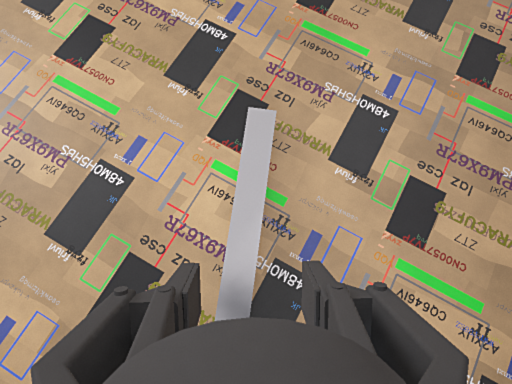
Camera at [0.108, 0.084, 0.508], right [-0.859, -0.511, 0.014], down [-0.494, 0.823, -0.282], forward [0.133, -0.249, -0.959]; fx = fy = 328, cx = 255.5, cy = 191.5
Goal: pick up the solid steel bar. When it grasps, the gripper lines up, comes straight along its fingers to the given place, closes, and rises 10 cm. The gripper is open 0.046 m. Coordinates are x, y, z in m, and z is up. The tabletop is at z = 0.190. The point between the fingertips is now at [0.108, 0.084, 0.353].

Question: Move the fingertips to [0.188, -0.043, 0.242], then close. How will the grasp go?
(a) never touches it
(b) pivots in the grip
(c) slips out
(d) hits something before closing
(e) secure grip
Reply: a

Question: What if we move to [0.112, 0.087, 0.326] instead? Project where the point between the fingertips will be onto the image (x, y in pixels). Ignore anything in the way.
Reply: [242, 289]

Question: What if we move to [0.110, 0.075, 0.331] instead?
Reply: [257, 271]

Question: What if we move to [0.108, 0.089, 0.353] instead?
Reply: [244, 297]

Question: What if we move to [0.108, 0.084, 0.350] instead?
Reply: [251, 286]
